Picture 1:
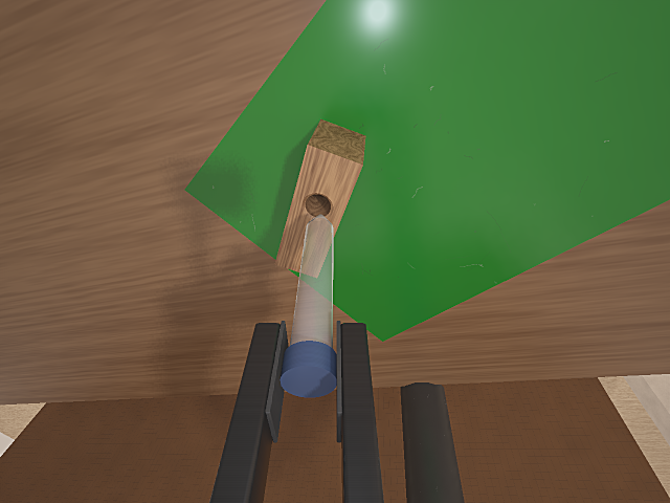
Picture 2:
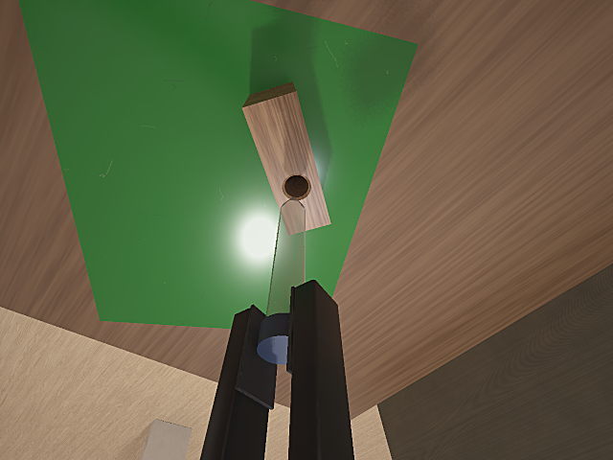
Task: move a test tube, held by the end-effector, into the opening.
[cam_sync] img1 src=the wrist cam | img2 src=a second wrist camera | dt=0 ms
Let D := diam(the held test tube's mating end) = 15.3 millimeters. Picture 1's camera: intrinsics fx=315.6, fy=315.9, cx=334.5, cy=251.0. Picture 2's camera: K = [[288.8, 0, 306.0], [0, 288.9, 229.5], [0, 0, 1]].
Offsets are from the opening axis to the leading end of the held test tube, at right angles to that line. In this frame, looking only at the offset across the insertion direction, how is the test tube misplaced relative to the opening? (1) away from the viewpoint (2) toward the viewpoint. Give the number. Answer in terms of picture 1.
2

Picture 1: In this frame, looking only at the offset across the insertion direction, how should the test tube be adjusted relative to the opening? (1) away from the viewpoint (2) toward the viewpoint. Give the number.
1

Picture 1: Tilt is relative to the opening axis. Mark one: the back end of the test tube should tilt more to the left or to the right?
left

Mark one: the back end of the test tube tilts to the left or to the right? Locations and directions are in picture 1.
right

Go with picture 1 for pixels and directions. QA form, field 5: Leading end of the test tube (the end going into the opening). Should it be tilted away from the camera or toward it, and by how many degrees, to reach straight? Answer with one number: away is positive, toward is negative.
-2°

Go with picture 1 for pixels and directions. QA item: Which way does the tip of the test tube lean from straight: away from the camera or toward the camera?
The tip leans 2° away from the camera.

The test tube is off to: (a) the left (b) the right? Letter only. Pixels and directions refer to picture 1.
b
